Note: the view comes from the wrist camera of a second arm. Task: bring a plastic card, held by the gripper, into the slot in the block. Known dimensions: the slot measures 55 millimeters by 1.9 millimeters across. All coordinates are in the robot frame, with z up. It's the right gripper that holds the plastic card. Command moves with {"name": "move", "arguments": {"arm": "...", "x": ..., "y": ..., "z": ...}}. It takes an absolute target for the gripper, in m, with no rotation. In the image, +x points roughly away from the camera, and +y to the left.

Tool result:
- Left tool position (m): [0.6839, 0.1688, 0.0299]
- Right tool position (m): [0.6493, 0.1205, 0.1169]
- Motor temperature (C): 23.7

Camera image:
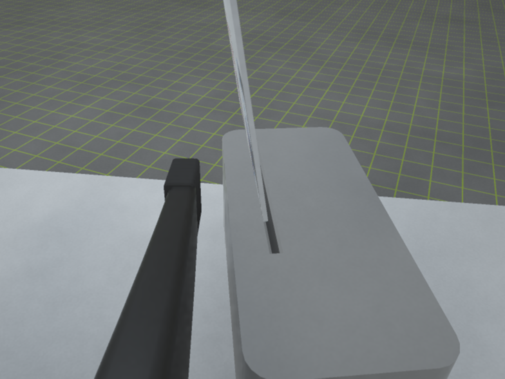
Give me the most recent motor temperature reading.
23.7 C
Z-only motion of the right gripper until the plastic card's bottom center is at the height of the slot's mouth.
{"name": "move", "arguments": {"arm": "right", "x": 0.6493, "y": 0.1205, "z": 0.0966}}
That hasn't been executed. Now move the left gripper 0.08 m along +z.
{"name": "move", "arguments": {"arm": "left", "x": 0.6839, "y": 0.1688, "z": 0.1099}}
